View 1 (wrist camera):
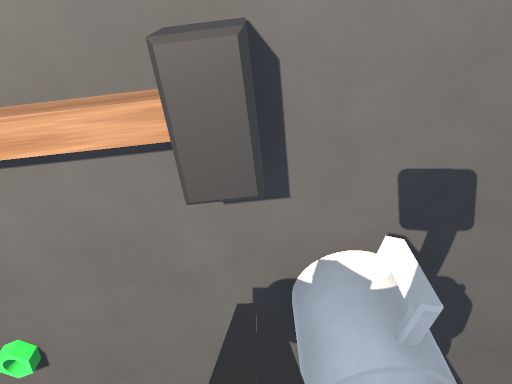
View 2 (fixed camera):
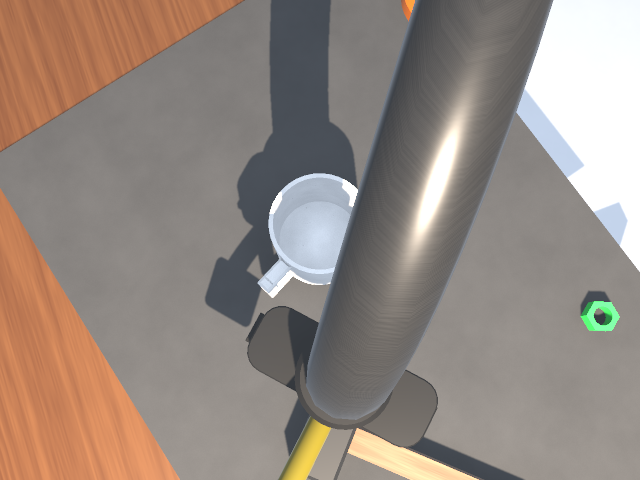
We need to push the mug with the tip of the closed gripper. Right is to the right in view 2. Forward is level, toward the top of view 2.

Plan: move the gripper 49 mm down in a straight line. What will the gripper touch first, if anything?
Nothing
